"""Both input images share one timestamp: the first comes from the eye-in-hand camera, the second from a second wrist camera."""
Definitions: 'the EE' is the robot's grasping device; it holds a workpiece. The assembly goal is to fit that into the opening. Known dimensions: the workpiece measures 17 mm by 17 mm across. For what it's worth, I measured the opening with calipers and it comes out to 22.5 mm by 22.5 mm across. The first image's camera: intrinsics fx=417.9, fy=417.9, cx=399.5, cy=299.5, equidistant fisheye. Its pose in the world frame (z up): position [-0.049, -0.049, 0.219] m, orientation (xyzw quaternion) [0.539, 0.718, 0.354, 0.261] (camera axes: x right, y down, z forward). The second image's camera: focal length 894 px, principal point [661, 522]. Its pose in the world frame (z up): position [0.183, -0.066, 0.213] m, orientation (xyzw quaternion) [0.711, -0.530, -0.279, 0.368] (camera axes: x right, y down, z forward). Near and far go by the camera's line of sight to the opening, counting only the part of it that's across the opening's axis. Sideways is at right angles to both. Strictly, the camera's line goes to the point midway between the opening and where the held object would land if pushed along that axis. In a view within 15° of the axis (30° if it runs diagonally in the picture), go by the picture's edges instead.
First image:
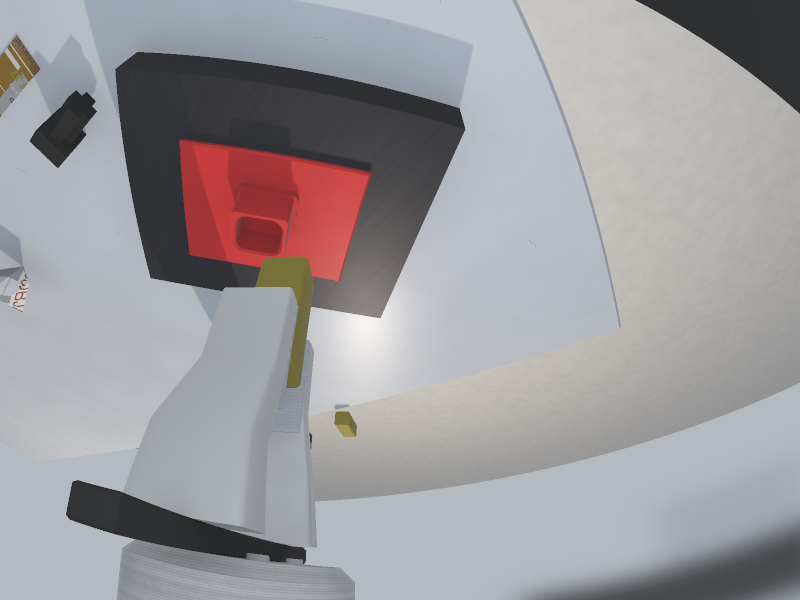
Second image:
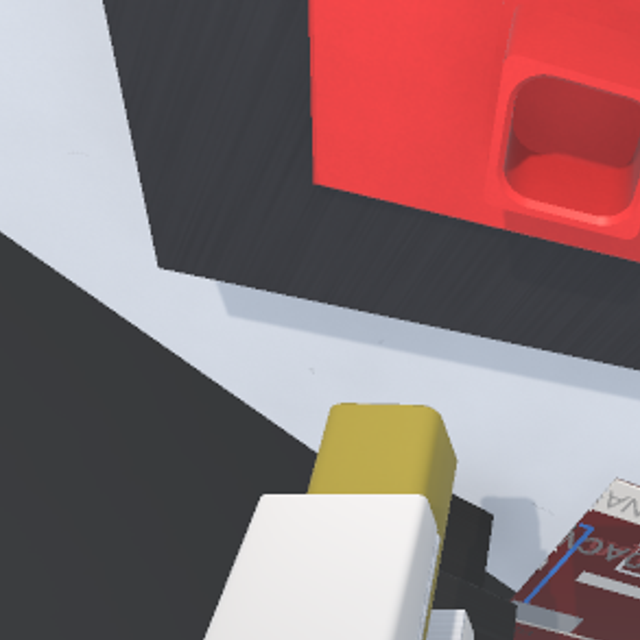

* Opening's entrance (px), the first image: [257, 237]
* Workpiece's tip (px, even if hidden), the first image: [288, 273]
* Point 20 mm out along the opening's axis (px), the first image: [248, 268]
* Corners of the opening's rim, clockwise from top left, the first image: [235, 216], [282, 224], [278, 256], [235, 249]
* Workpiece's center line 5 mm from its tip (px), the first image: [286, 283]
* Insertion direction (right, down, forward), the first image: [-0.01, -0.79, 0.61]
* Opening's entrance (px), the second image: [576, 155]
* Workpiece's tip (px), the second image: [396, 434]
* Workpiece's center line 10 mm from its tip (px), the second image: [384, 488]
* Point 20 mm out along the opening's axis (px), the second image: [568, 231]
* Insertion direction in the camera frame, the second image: [0.01, -0.82, 0.57]
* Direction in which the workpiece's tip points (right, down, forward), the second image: [0.03, -0.87, 0.49]
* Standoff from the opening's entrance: 42.6 mm
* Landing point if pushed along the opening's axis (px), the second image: [437, 259]
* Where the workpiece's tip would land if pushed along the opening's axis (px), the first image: [306, 199]
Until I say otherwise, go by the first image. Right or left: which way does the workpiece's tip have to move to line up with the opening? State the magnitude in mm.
16.5 mm left
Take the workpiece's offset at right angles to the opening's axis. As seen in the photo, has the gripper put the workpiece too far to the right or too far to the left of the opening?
It has put it too far to the right.
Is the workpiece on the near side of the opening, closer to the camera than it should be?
Yes
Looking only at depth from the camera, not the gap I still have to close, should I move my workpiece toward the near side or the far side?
Toward the far side.
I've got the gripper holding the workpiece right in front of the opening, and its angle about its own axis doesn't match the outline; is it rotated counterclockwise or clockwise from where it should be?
It's rotated 16.4° counterclockwise from where it should be.
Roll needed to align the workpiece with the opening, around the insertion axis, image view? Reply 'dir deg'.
cw 16.4
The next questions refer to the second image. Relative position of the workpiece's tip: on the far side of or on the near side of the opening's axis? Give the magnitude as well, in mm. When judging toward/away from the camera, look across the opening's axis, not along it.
28.2 mm to the far side
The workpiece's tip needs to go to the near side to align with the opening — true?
Yes
